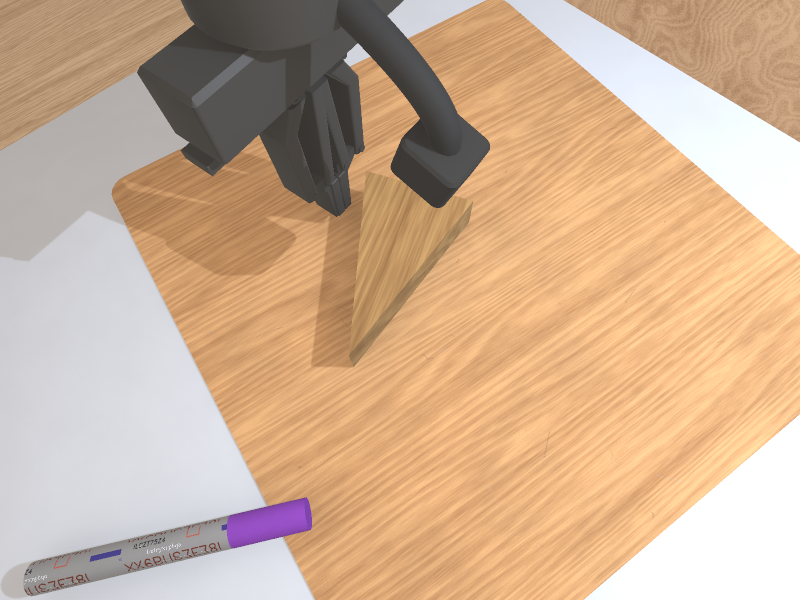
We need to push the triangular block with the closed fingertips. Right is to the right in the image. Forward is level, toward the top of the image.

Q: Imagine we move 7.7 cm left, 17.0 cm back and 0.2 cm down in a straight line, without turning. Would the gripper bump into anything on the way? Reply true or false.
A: false
